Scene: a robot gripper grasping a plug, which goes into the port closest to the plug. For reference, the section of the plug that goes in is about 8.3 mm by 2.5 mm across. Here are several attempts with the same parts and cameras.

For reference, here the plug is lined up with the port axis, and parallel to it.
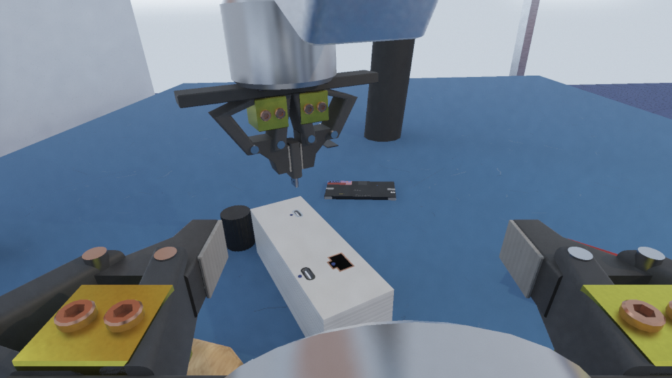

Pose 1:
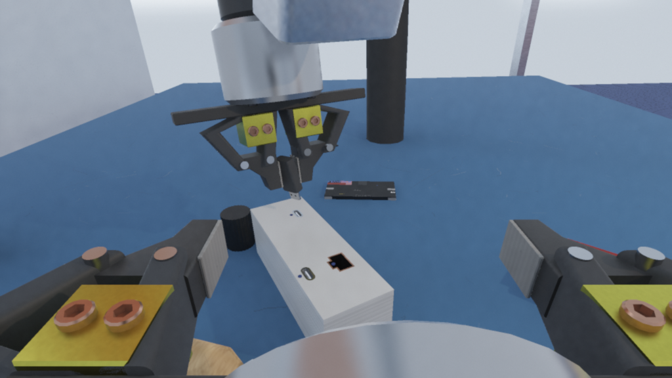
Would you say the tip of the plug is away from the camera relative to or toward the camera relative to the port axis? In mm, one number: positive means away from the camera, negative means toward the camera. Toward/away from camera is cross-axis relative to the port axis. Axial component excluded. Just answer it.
1
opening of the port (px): (297, 213)
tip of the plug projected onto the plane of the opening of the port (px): (297, 212)
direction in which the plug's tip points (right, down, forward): [0.20, 0.83, 0.53]

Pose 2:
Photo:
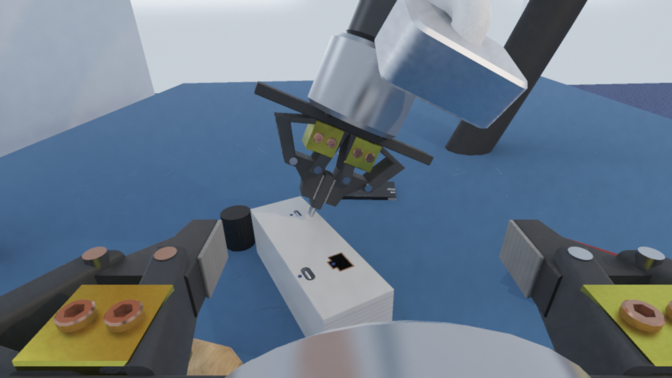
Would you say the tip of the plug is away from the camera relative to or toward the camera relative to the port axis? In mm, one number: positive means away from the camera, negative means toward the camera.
-9
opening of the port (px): (297, 213)
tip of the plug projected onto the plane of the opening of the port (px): (310, 219)
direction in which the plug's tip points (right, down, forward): [-0.40, 0.88, 0.27]
